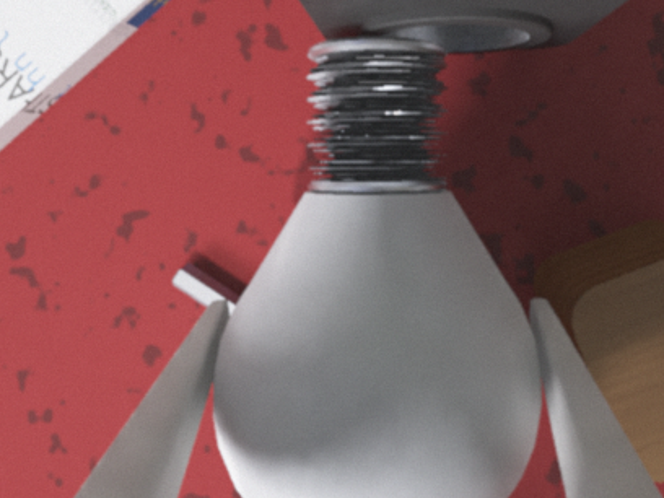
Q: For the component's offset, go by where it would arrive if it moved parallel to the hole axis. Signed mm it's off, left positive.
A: 13.8 mm
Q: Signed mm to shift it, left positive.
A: -13.8 mm
